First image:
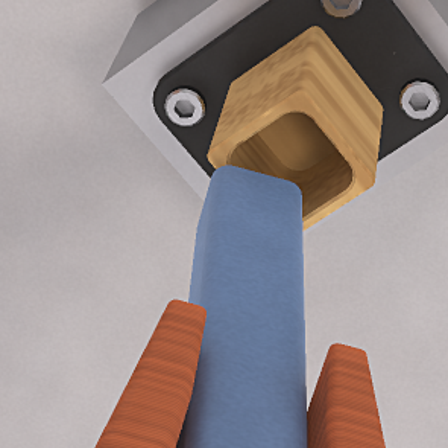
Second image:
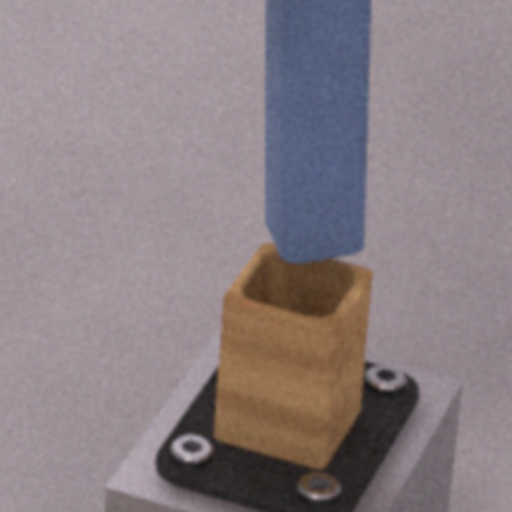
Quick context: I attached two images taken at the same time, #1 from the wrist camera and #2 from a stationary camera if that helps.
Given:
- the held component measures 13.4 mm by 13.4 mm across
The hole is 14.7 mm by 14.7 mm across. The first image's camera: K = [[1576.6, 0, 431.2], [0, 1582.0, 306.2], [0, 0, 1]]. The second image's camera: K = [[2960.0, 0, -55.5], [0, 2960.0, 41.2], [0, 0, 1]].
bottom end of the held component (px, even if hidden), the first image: (249, 211)
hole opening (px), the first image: (291, 169)
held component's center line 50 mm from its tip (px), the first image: (240, 386)
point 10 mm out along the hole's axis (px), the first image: (284, 200)
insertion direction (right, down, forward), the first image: [0.02, -0.51, 0.86]
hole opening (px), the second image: (298, 283)
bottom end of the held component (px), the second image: (314, 236)
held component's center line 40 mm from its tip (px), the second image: (317, 21)
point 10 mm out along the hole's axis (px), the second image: (303, 227)
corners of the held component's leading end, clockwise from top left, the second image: (267, 219), (340, 208), (361, 253), (287, 265)
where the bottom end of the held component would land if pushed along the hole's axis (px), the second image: (312, 257)
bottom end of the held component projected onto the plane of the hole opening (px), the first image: (252, 200)

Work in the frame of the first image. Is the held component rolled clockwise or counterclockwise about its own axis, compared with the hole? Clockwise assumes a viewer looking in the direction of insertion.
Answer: counterclockwise

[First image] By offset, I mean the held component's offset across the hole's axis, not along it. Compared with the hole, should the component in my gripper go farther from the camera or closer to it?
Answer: It should go closer to the camera.

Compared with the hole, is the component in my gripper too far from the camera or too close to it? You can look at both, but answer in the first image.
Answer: It's too far from the camera.

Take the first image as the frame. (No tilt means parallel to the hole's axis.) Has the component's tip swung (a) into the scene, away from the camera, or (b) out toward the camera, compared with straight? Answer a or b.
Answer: a

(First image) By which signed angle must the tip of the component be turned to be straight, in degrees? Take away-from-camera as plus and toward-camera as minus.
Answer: -4°

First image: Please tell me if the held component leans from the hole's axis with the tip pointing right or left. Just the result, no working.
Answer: left

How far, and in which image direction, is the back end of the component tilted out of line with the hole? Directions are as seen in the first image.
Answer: 5° to the right
